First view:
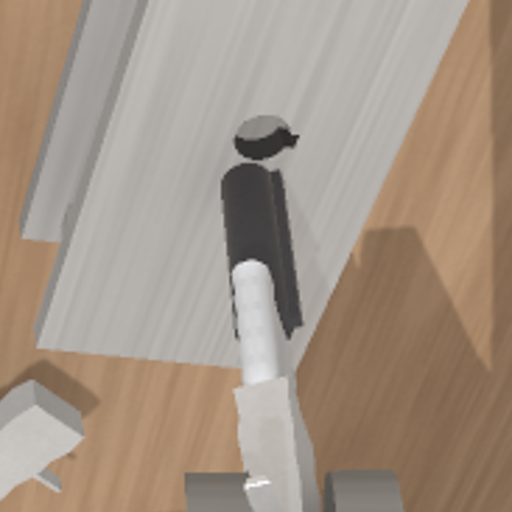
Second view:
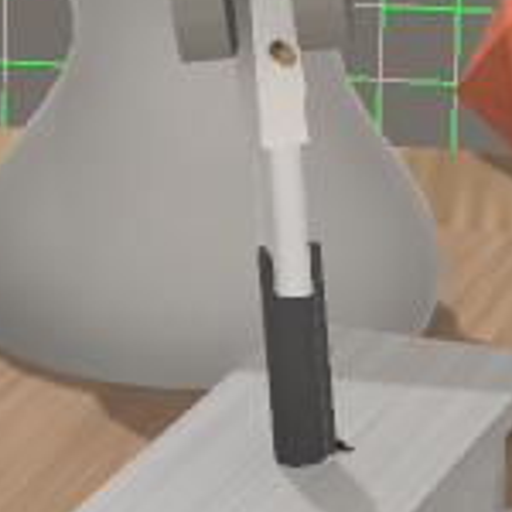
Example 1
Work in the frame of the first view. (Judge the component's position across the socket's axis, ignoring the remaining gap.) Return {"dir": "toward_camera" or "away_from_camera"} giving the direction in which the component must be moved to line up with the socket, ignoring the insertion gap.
{"dir": "toward_camera"}
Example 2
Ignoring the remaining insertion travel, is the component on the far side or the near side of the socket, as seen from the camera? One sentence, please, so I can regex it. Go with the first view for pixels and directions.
It is on the far side.
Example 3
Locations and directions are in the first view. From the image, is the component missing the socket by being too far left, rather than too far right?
Yes
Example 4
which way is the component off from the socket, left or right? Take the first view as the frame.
left
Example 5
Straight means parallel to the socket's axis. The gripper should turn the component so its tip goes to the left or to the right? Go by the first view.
So the tip goes to the left.
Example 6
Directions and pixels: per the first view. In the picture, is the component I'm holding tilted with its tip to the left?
No
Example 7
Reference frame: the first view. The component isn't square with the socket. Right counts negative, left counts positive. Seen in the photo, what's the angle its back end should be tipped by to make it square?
-6°
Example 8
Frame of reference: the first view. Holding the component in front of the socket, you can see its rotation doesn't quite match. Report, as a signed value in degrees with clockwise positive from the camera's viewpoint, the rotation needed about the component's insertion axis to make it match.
+33 degrees
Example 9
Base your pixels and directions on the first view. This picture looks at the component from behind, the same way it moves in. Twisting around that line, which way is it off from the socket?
Counterclockwise.
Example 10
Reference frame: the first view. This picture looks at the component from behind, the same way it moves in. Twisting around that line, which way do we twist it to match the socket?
Clockwise.
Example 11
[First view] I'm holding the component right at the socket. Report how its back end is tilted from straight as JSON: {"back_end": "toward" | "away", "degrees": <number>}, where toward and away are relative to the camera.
{"back_end": "toward", "degrees": 3}
